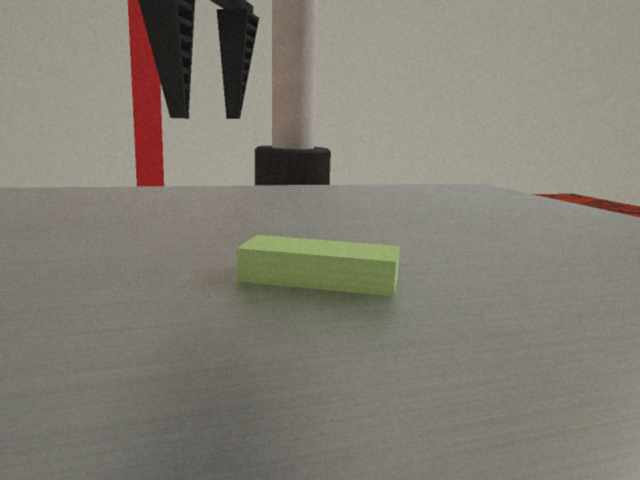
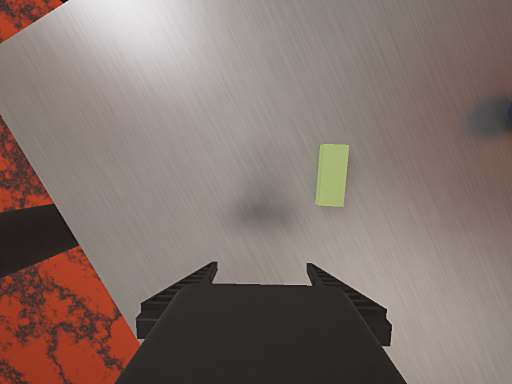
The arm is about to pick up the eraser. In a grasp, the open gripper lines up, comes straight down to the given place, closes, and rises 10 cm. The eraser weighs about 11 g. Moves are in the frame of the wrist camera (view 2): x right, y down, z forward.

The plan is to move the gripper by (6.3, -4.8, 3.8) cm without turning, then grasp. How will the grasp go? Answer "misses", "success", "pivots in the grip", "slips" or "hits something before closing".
success

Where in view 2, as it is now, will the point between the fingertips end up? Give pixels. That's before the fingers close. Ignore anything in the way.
(331, 197)

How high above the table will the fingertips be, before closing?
0.8 cm
